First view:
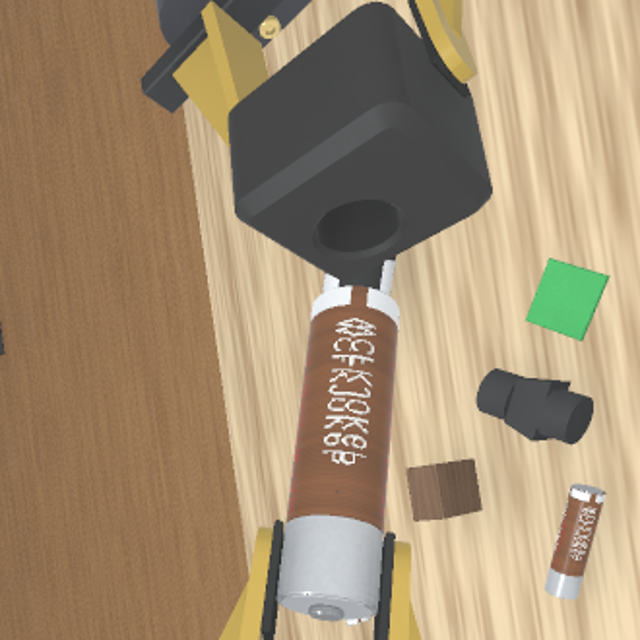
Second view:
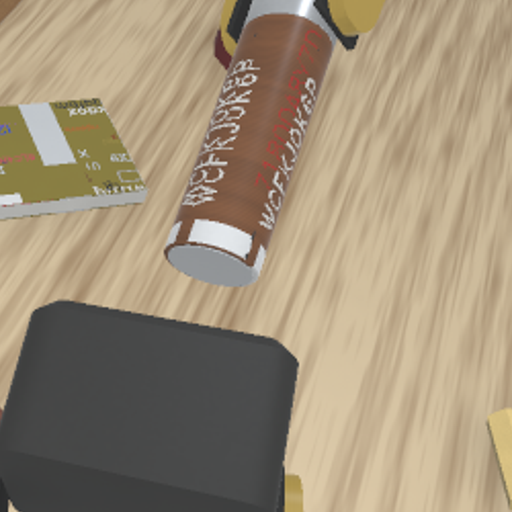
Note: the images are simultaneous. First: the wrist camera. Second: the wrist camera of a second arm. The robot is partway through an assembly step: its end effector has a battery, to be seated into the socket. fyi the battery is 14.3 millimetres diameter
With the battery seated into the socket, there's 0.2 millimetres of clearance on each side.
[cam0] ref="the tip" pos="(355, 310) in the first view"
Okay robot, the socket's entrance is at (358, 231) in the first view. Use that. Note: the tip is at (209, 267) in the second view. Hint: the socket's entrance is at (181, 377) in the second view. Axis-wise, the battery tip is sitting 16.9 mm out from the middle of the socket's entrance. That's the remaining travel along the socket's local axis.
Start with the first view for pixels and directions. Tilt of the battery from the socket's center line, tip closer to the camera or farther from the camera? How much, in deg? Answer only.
5 deg farther
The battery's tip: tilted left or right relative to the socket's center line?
right
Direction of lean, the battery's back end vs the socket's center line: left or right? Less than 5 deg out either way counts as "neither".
left
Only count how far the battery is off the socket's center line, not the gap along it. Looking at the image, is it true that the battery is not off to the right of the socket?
Yes
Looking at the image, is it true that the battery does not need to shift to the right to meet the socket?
No
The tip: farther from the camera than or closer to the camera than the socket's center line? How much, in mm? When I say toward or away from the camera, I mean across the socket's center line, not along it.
3 mm closer
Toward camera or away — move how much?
3 mm away from the camera.
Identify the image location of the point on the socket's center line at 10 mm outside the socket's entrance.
(365, 280)
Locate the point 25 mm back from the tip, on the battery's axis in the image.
(342, 447)
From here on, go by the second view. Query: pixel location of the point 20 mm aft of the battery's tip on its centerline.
(250, 149)
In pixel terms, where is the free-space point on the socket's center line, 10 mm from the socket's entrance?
(194, 317)
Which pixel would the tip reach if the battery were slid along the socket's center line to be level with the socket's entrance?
(188, 368)
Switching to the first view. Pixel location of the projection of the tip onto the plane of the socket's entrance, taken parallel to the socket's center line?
(343, 225)
